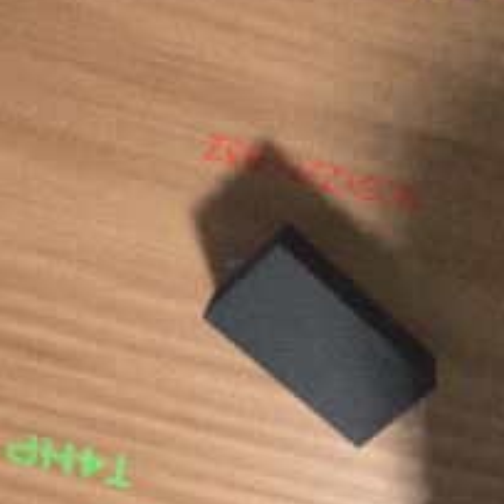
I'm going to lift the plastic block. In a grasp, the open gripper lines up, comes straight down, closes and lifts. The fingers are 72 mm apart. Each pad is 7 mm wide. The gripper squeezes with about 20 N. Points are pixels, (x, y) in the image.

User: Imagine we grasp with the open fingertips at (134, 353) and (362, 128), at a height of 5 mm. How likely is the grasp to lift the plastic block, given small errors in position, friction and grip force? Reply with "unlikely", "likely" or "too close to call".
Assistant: too close to call
